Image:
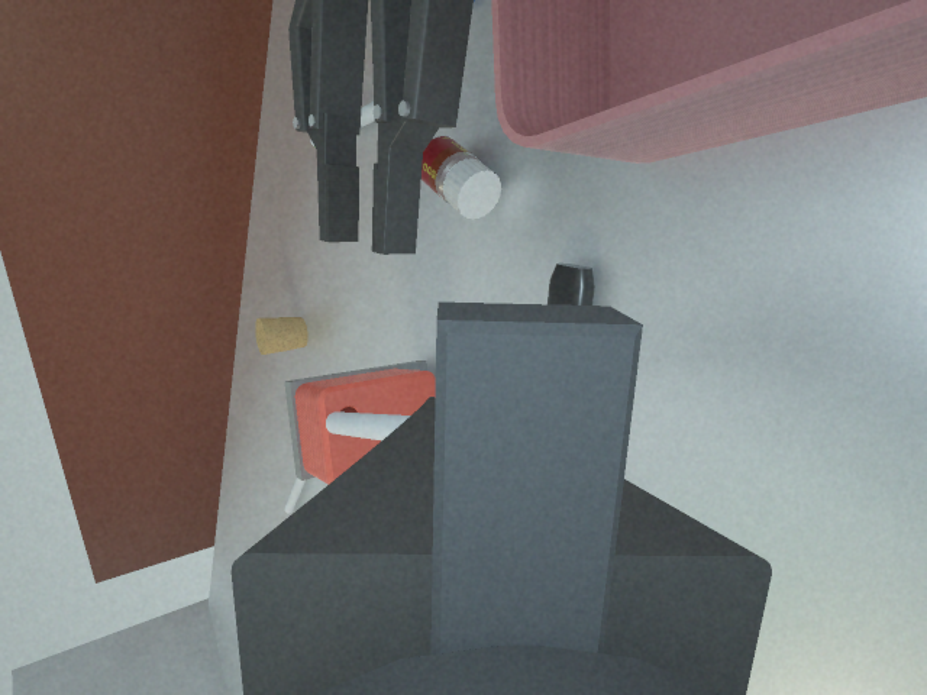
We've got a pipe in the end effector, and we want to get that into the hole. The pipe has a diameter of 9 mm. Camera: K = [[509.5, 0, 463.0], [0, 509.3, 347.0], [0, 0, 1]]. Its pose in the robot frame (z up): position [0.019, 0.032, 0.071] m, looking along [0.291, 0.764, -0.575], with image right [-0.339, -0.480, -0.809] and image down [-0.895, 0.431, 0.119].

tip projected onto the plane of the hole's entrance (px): [334, 422]
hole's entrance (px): [348, 418]

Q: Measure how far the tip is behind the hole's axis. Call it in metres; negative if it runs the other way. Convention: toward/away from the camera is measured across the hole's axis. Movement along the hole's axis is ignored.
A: -0.005
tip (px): [336, 422]
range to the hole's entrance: 22.3 cm
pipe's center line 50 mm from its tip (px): [392, 428]
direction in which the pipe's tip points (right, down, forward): [-0.58, 0.08, 0.81]

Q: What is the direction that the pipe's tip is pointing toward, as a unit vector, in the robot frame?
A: [0.36, 0.93, 0.01]
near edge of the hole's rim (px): [338, 415]
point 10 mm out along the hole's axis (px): [358, 421]

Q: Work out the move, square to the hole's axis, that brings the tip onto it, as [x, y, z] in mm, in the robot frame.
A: [0.3, -0.1, -6.3]
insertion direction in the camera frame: [-0.58, 0.00, 0.82]
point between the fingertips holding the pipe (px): [459, 427]
